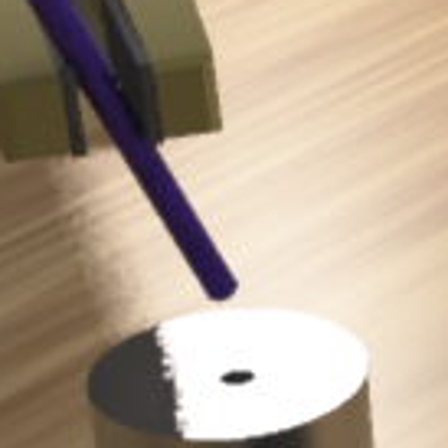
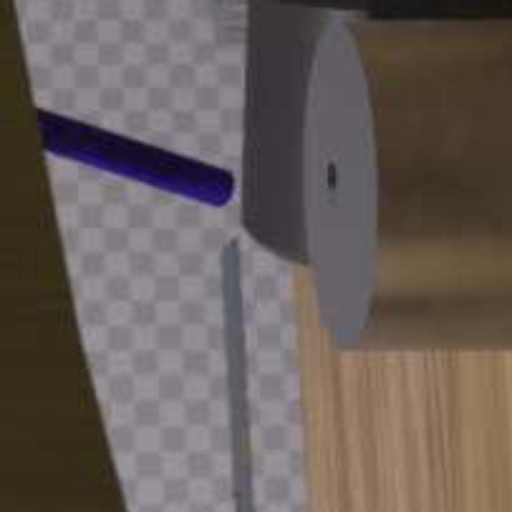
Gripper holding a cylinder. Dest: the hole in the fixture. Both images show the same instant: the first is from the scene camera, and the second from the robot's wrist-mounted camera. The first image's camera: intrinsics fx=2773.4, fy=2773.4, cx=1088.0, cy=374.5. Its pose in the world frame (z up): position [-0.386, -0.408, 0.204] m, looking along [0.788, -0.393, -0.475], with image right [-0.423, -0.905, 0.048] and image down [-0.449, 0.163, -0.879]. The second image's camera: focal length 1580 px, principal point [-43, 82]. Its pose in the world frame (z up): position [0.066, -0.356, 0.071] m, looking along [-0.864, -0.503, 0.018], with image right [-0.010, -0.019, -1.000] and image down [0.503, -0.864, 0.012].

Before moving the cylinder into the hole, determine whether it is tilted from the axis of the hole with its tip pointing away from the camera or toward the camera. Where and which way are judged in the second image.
away

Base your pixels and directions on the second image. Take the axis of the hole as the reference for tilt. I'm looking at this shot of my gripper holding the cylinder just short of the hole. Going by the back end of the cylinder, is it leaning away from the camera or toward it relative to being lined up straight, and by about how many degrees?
Toward the camera, 12°
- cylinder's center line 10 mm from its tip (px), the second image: [139, 161]
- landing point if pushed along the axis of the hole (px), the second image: [335, 189]
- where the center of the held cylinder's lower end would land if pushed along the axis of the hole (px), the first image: [234, 371]
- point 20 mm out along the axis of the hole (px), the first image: [221, 232]
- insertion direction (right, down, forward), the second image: [1.00, -0.01, -0.02]
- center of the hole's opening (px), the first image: [237, 377]
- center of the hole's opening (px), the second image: [332, 181]
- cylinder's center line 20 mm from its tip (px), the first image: [146, 164]
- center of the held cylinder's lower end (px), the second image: [229, 191]

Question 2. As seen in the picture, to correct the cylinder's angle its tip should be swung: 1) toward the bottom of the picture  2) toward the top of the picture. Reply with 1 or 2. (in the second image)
2

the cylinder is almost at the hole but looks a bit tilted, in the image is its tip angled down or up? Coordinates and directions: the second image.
its tip is angled down.
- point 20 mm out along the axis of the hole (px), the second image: [137, 183]
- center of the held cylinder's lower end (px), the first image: [225, 294]
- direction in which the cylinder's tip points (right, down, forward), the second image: [0.94, 0.31, 0.15]

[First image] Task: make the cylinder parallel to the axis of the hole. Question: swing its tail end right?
yes

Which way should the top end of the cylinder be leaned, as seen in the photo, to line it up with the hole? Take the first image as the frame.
Right

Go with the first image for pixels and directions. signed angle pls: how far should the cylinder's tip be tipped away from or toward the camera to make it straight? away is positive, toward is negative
-4°

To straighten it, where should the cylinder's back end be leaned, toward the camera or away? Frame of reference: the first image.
It should be leaned away from the camera.
